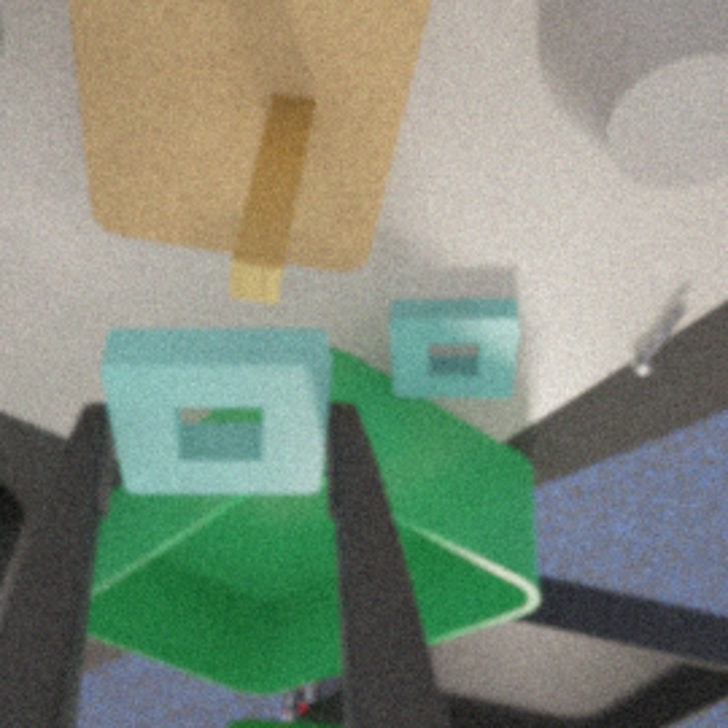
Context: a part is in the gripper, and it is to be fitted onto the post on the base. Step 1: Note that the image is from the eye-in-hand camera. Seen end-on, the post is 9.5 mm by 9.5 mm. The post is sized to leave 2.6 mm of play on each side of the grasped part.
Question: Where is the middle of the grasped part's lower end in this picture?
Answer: [221, 397]
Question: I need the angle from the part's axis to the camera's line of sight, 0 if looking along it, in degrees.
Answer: 51
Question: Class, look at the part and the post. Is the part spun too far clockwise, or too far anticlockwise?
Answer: anticlockwise
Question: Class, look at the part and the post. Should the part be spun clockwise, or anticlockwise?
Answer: clockwise
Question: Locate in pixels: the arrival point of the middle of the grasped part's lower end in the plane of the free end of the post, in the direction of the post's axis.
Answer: [244, 295]
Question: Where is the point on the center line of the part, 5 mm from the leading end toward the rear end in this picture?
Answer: [220, 420]
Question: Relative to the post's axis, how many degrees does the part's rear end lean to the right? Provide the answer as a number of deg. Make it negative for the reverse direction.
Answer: 8
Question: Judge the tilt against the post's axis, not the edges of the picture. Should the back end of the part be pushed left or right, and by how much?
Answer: Left, 8°
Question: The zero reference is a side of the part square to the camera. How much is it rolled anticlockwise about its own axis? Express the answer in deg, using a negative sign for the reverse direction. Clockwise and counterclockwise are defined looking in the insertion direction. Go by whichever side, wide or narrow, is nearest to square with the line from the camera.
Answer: 3
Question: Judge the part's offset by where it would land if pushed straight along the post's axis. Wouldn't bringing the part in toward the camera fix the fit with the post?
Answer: Yes
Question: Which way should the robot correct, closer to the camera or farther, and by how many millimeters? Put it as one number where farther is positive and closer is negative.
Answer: -3.6 mm
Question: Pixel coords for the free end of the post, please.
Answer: [254, 283]
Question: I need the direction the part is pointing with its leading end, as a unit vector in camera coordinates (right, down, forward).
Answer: [0.00, -0.78, 0.62]
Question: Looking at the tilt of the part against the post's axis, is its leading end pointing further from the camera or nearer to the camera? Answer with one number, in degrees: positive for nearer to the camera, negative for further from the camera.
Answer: -3
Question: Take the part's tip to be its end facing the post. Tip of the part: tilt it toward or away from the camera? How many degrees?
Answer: Toward, 3°
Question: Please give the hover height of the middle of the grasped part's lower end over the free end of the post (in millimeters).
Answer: 24.8
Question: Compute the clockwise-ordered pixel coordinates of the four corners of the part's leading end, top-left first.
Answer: [104, 326], [329, 326], [317, 456], [131, 456]
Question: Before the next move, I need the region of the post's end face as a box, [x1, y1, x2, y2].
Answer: [228, 261, 281, 305]
